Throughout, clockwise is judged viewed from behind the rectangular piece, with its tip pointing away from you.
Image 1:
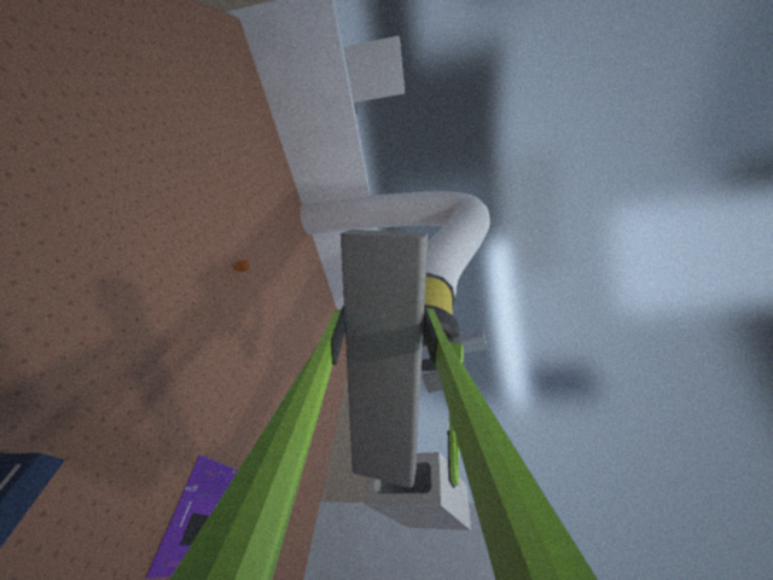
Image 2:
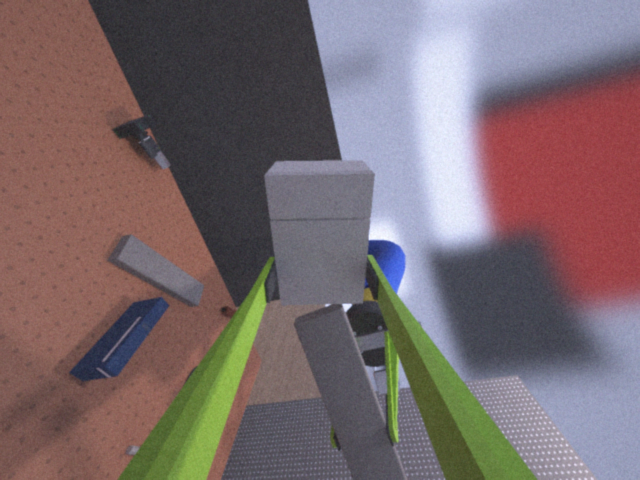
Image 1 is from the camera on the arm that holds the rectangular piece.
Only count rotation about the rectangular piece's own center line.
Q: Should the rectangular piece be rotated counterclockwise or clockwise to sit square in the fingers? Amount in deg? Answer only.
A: counterclockwise, 15.4°
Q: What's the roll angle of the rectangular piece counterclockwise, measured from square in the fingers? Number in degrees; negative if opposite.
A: -15.4
